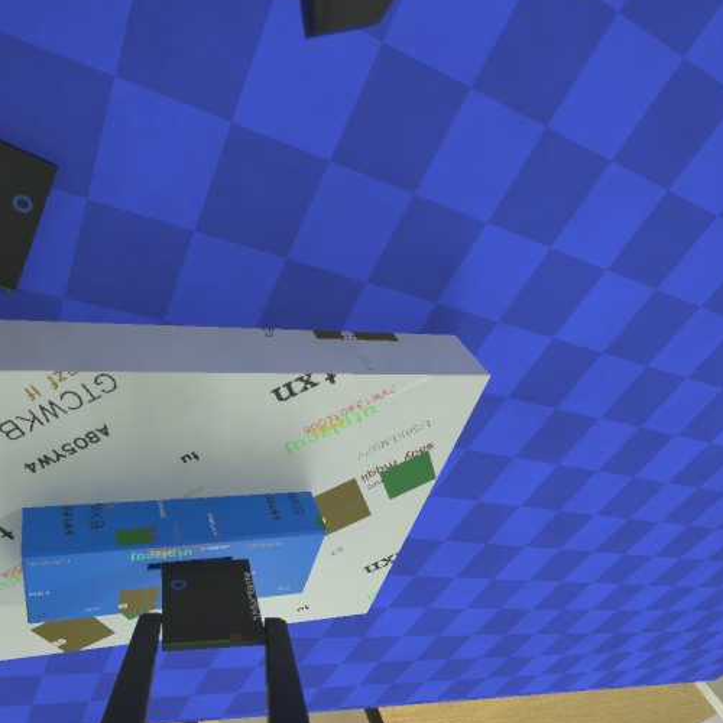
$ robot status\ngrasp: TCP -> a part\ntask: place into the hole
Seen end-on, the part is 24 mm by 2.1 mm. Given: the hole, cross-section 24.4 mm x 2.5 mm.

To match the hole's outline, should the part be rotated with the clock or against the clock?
with
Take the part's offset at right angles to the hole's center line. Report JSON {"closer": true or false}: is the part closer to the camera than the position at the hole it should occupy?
{"closer": true}
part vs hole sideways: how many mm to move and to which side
4.0 mm, left
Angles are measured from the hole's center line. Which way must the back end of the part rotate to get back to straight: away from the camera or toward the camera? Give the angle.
Away from the camera, 18°
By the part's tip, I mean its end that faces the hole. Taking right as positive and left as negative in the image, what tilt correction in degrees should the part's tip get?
-4°
